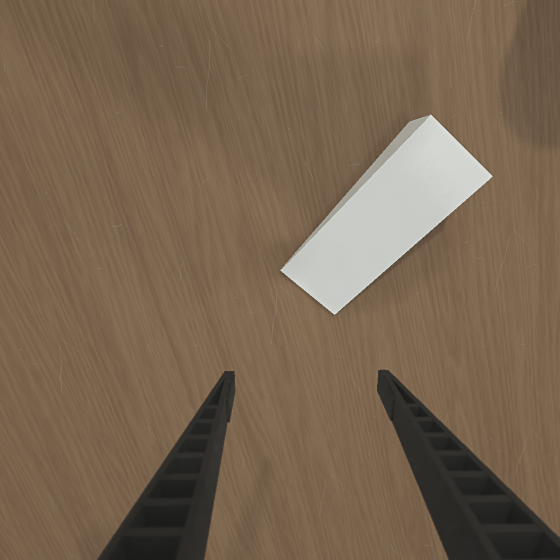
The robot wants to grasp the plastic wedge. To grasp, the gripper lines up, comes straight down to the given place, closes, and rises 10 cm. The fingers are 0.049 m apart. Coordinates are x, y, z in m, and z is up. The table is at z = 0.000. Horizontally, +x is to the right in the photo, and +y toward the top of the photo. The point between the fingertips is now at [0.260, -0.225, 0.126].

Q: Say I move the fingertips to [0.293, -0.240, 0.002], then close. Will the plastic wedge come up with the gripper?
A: No
